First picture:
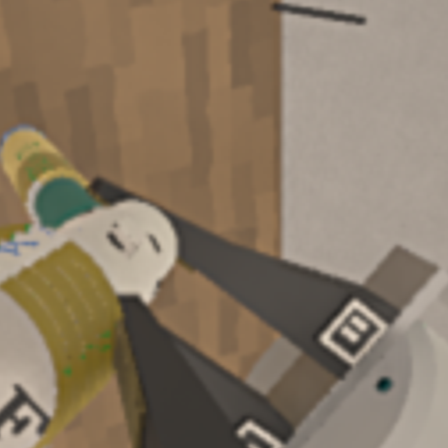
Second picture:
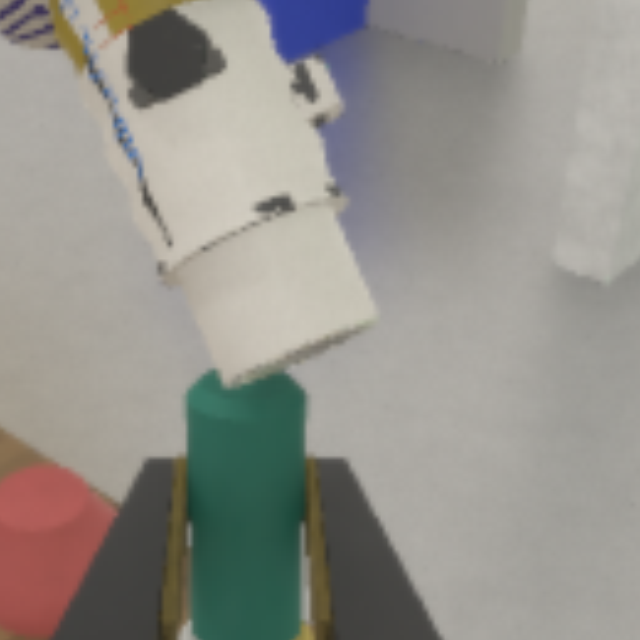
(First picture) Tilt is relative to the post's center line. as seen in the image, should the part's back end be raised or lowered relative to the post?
it should be raised.
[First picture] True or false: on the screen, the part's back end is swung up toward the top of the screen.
False
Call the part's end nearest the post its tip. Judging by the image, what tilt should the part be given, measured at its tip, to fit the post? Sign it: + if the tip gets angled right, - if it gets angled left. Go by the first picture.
-35.7°
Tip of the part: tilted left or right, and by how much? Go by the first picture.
Right by 35.7°
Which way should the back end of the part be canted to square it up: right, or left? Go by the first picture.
It should be canted right.
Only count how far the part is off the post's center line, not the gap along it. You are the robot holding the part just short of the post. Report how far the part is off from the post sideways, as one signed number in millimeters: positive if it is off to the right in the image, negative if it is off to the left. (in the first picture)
+11.1 mm
